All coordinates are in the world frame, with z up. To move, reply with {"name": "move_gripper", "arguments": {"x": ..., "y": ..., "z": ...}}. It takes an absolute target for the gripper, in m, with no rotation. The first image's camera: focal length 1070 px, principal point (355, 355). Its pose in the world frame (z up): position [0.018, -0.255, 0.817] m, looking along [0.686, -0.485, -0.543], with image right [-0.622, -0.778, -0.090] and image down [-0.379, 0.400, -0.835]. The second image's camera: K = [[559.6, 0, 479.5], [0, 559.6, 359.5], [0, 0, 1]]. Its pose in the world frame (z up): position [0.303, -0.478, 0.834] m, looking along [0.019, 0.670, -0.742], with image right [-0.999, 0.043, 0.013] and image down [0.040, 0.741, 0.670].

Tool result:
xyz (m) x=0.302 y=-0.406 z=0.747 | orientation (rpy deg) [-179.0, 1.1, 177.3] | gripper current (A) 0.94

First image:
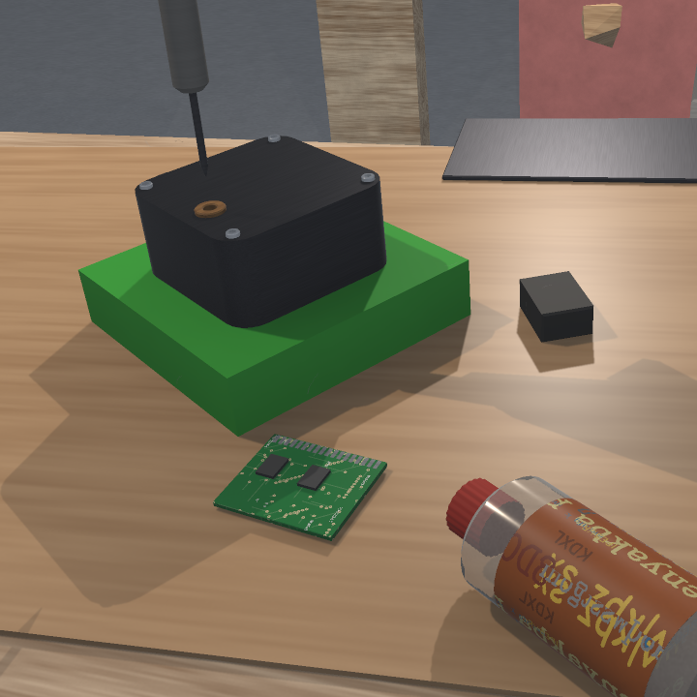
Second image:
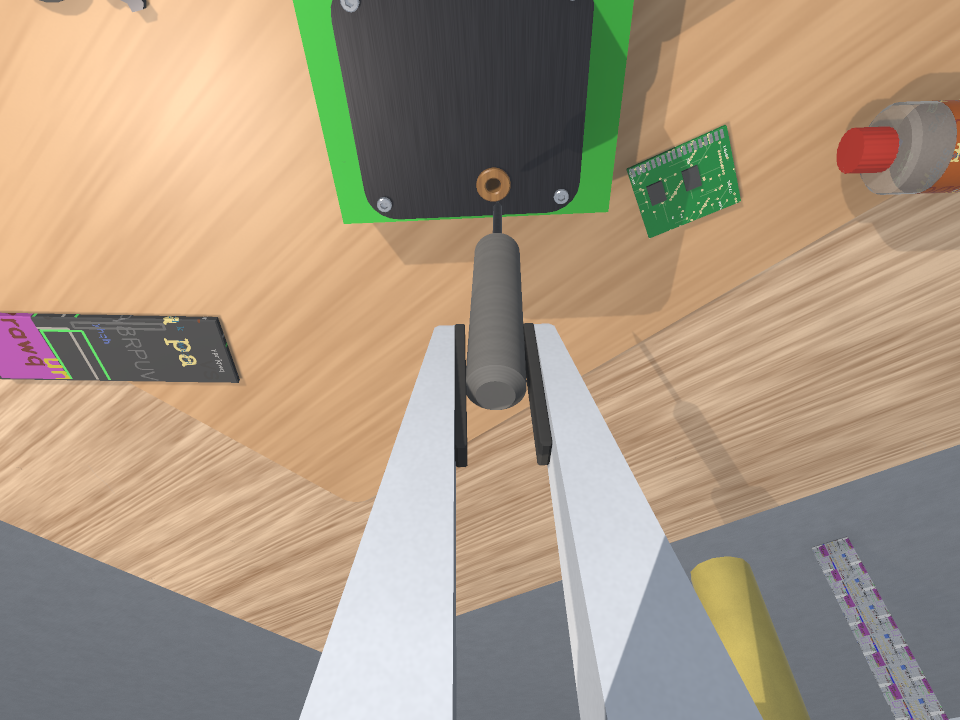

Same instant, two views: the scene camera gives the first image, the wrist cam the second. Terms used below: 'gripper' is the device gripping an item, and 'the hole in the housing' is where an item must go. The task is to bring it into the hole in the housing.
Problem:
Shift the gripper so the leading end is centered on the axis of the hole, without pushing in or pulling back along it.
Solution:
{"name": "move_gripper", "arguments": {"x": 0.303, "y": -0.406, "z": 0.747}}
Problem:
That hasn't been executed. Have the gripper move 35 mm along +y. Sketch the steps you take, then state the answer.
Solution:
Now at x=0.302 y=-0.406 z=0.747
Move by x=0.000 y=0.035 z=0.000
x: 0.302 + 0.000 = 0.302
y: -0.406 + 0.035 = -0.371
z: 0.747 + 0.000 = 0.747
Answer: {"name": "move_gripper", "arguments": {"x": 0.302, "y": -0.371, "z": 0.747}}
